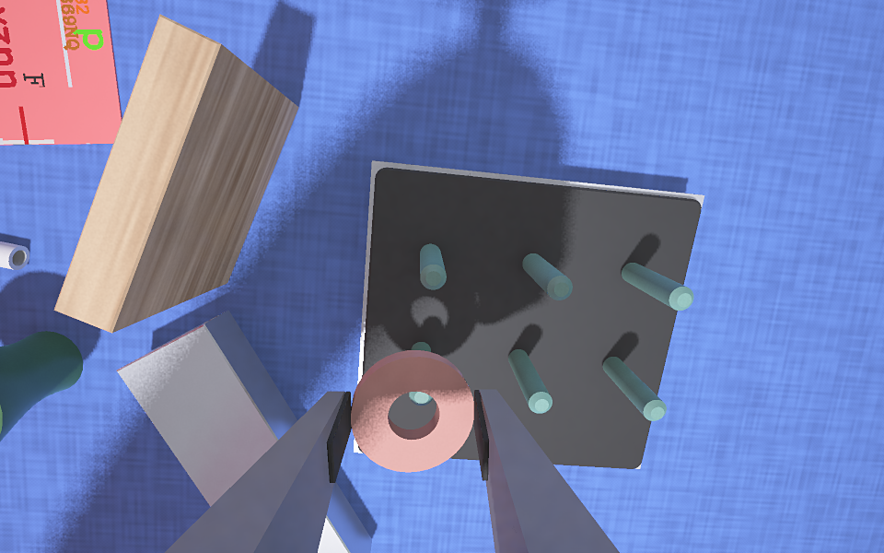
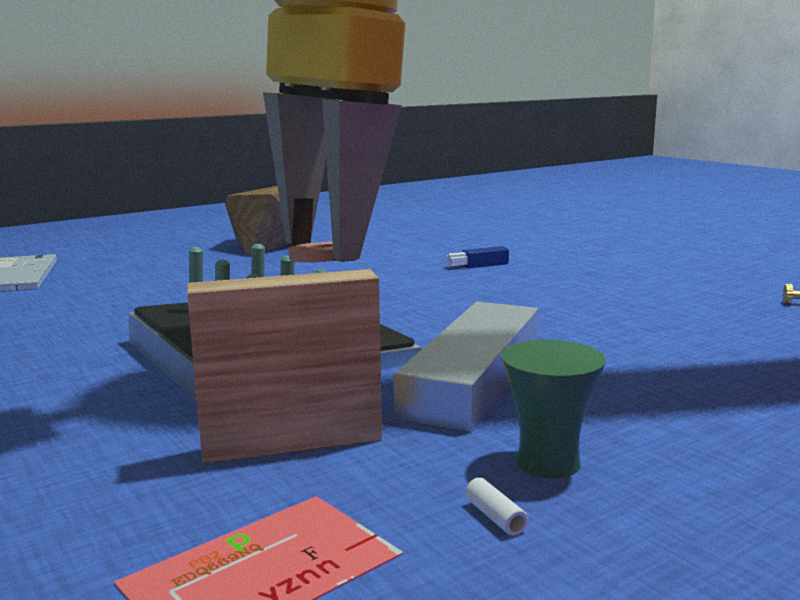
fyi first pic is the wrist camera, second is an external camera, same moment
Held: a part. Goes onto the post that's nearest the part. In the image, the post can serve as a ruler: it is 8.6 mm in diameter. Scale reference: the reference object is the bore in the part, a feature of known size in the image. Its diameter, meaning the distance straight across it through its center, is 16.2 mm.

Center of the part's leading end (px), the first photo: (412, 406)
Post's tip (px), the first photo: (421, 397)
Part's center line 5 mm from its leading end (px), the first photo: (413, 413)
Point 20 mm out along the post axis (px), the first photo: (422, 430)
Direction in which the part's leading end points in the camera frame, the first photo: [-0.16, -0.18, 0.97]
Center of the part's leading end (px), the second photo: (323, 257)
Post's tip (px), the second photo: (321, 270)
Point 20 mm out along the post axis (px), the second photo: (322, 235)
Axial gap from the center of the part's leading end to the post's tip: 8.2 mm
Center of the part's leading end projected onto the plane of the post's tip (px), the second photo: (322, 271)
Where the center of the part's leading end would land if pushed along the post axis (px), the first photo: (412, 394)
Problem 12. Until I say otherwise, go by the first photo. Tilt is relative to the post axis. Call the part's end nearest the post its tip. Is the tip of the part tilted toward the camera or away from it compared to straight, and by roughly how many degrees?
Away from the camera, 3.6°
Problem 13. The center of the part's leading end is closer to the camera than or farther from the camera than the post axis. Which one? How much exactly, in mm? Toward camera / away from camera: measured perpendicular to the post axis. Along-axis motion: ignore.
Closer, 1.2 mm
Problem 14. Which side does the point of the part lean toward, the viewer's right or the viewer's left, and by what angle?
The viewer's left, 6.2°
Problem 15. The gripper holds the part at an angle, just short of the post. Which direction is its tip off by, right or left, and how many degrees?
Left, 6.2 degrees
